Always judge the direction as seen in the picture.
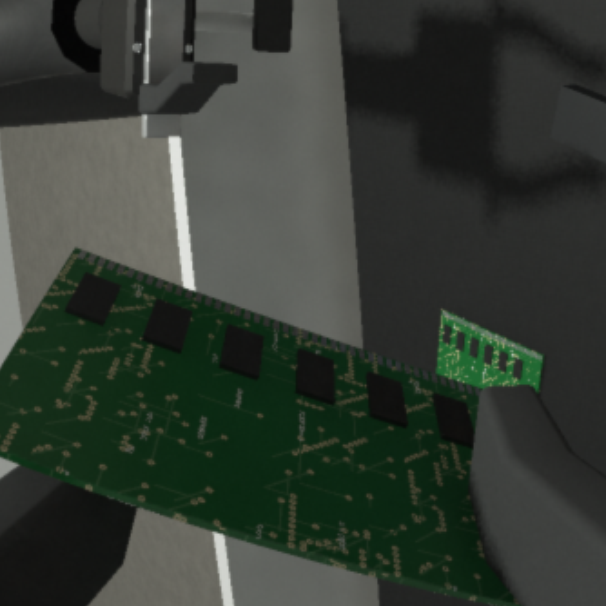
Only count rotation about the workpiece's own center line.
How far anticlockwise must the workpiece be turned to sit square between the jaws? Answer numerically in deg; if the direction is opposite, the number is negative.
21
